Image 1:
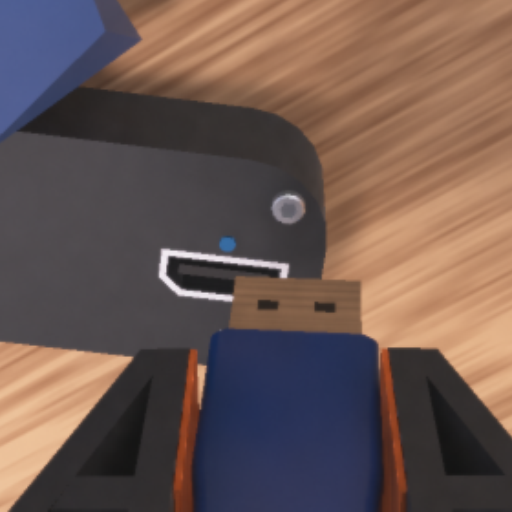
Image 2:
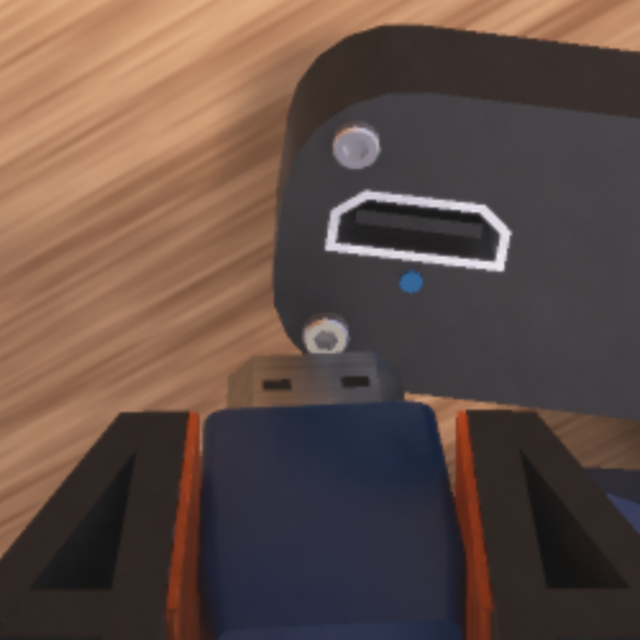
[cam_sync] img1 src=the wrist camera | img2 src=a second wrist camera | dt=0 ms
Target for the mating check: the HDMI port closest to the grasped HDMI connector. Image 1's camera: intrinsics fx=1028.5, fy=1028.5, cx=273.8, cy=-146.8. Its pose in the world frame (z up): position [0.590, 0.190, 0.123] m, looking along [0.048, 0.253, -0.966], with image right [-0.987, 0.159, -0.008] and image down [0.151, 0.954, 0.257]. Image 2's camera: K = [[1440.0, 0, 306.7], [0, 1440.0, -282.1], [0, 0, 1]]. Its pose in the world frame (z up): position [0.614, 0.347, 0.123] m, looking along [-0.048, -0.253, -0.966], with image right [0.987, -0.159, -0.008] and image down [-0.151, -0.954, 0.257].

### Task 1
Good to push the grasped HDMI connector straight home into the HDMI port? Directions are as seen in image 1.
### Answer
No. Tilt the grasped HDMI connector's rear end 3 degrees right and 6 degrees closer to the camera, pivoting on its tip. Roll it 8 degrees clockwise, as seen from its rear end. Move the grasped HDMI connector 9.0 mm left and 6.7 mm farther from the camera. Then slide it straight in.

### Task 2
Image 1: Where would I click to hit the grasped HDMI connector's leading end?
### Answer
(298, 292)

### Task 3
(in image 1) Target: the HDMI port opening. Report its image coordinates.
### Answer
(222, 278)

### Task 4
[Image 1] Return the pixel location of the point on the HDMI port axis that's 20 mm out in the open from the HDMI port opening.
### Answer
(212, 402)

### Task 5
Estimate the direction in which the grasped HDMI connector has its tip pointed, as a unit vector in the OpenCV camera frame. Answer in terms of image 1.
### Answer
[0.06, -0.36, 0.93]

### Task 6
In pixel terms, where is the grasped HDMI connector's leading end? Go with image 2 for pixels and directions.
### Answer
(313, 377)

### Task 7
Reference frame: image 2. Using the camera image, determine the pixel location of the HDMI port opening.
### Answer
(419, 229)

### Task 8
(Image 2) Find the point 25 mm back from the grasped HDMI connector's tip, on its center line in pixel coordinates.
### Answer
(333, 610)

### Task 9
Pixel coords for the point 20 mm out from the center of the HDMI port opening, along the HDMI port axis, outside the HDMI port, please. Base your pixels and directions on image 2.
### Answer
(437, 391)

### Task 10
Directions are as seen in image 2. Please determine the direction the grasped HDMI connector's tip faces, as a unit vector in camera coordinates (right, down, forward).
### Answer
[-0.05, -0.15, 0.99]

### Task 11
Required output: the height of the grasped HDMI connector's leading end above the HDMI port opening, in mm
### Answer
10.8 mm

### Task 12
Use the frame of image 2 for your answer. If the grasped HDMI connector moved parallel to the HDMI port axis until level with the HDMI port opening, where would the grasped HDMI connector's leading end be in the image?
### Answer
(314, 292)

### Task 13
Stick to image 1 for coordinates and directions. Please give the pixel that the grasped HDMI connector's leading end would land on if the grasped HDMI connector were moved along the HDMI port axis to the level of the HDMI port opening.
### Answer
(296, 233)

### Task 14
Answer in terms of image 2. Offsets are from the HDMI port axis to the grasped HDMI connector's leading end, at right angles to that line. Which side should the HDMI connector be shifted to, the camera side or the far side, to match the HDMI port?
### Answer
The camera side, 5.9 mm.

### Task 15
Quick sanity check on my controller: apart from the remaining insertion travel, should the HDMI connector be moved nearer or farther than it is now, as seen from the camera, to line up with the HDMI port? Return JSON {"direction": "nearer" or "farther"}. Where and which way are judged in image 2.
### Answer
{"direction": "nearer"}

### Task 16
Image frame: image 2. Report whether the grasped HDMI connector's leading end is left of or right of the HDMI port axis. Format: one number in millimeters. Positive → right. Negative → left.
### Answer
-9.6

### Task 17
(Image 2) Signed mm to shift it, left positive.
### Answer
-9.6 mm
